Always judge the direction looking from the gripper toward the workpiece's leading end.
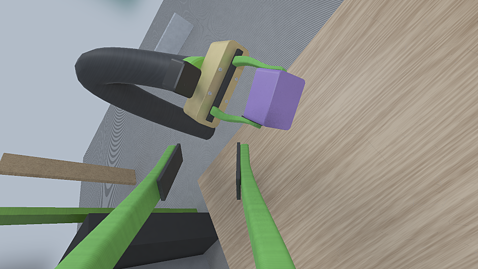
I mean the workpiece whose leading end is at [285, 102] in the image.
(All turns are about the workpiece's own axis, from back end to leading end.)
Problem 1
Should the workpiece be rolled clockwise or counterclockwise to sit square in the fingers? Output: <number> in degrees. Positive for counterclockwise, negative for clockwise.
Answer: 11
